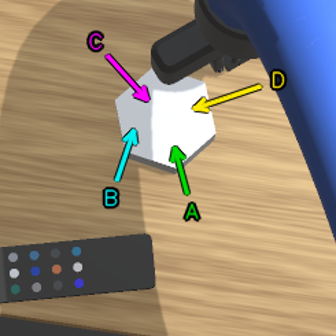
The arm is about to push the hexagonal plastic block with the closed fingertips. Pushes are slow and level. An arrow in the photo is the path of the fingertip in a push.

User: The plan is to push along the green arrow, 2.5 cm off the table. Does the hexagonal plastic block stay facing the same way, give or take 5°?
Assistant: Yes.
